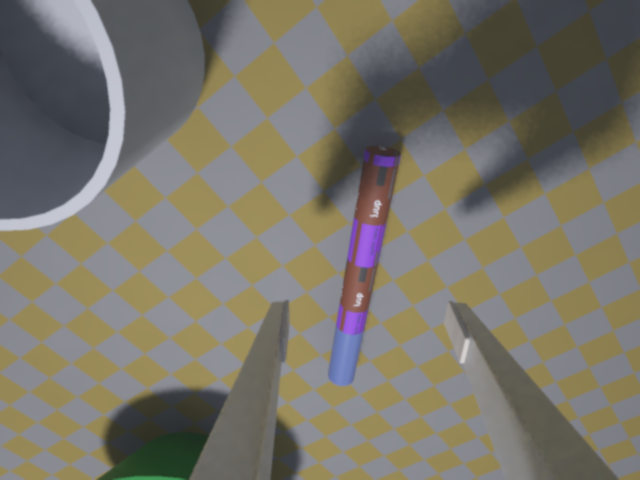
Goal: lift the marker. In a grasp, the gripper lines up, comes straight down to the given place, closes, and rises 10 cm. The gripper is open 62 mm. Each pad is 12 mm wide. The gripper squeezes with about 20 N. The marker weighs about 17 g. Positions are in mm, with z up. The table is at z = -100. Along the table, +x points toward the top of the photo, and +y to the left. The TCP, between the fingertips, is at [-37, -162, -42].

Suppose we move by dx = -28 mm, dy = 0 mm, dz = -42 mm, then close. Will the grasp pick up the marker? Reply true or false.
false
